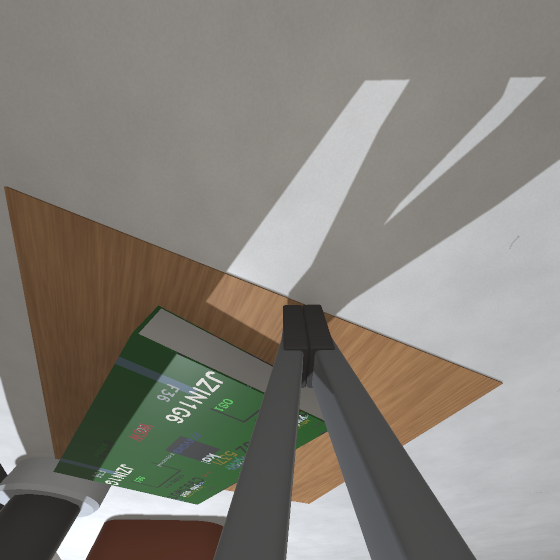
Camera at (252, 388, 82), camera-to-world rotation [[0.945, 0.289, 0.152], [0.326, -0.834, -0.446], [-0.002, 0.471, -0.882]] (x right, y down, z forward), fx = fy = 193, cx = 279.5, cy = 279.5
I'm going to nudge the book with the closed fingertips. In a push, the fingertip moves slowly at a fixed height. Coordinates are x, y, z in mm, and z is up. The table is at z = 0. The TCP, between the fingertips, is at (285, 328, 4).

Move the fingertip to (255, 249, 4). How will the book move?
It slides along with almost no turn.
